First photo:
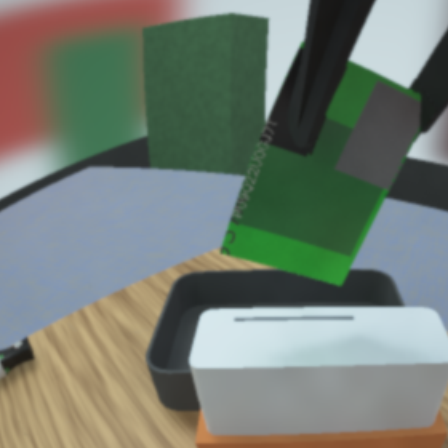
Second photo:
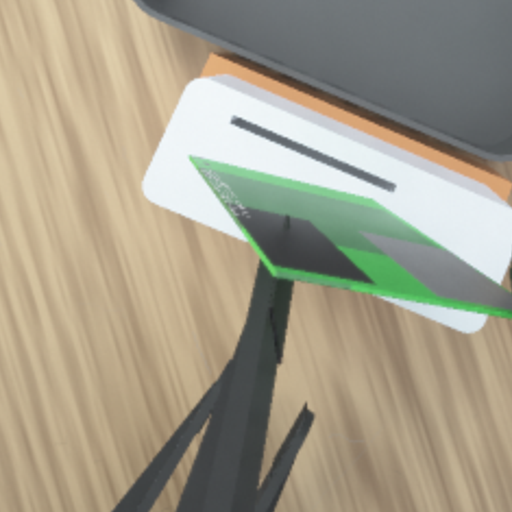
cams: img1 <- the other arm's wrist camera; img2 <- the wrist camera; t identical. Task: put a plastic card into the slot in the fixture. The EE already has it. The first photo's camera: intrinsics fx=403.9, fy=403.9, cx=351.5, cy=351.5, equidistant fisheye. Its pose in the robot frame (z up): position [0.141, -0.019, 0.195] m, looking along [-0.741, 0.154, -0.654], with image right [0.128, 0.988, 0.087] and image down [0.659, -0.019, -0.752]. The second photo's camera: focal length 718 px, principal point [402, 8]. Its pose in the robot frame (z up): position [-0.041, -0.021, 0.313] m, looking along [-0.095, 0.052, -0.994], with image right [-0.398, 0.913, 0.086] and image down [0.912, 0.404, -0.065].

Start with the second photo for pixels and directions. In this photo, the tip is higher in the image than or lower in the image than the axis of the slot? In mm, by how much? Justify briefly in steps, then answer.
Tip at [285, 179], slot at [313, 154]
Gap along the axis ≈ 28.9 mm
Pushed straight in, it lands at [292, 163]
Its miss has a component of 8.9 px toward the bottom of the picture
Scale that way ≈ 3.23 px/mm
Offset = 8.9 / 3.23 = 2.8 mm
=> 2.8 mm lower
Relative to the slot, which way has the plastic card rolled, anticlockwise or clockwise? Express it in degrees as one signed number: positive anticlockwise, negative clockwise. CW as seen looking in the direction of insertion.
6
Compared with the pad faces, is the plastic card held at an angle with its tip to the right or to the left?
Left
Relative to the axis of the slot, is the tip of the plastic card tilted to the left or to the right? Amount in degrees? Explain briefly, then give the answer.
Tip at [285, 179]
50 mm back along its center line: [350, 235]
If it were straight, that would be at [266, 221]
The difference has a component of 83.3 px to the right
At about 4.87 px/mm, that's 83.3 / 4.87 = 17.1 mm
Its rear end leans asin(17.1 / 50) = 20° that way, so its tip points to the left
=> 20 degrees left
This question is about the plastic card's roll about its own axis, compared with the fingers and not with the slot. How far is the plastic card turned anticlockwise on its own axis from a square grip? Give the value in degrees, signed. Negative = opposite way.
-18
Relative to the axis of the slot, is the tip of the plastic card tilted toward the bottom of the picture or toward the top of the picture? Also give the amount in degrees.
5 degrees up
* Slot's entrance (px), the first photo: [294, 318]
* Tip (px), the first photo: [282, 269]
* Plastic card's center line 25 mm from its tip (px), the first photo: [305, 215]
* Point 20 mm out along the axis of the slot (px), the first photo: [294, 281]
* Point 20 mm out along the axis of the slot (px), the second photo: [311, 163]
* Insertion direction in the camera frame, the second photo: [-0.09, 0.07, 0.99]
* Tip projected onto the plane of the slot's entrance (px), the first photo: [283, 325]
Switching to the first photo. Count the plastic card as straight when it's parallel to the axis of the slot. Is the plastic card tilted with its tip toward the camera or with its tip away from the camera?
It's tilted 4° with its tip toward the camera.
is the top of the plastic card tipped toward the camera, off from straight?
no
